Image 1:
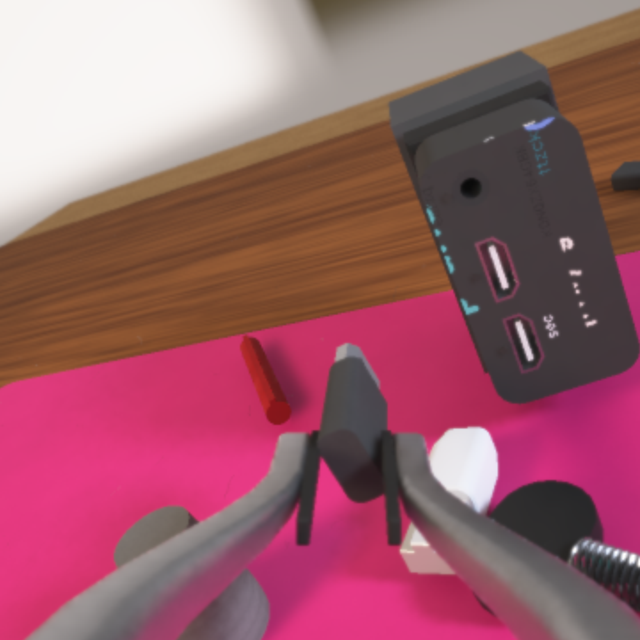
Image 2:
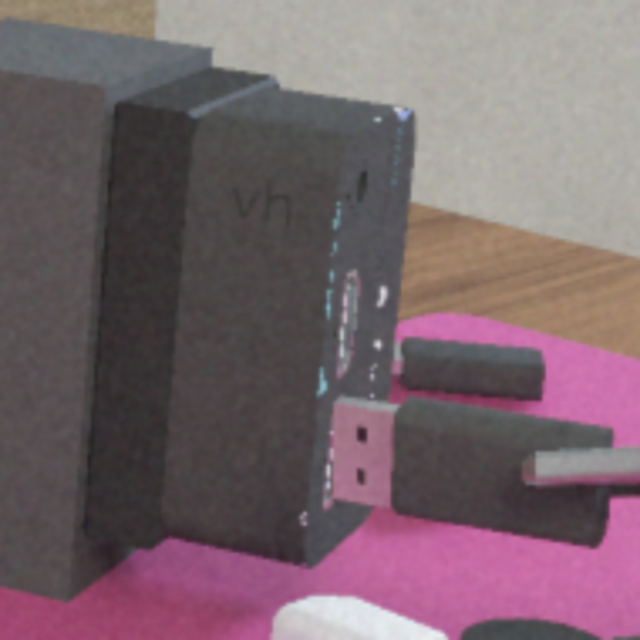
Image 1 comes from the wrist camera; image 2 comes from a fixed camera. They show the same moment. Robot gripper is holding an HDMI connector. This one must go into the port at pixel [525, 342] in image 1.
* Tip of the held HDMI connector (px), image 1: (360,367)
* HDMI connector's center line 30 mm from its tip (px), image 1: (354,444)
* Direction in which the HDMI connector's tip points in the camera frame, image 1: [0.04, -0.36, 0.93]
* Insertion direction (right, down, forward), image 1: [0.02, -0.39, 0.92]
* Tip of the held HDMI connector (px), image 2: (337,444)
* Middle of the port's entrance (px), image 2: (335,455)
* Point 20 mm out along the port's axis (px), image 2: (462,480)
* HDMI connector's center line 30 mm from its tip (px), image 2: (552,479)
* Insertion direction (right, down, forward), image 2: [-0.92, -0.17, 0.36]
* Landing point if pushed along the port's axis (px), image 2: (256,428)
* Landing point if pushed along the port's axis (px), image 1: (361,342)
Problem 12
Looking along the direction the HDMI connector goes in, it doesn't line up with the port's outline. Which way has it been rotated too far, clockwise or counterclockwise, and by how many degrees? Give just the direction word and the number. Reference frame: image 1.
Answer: counterclockwise 7
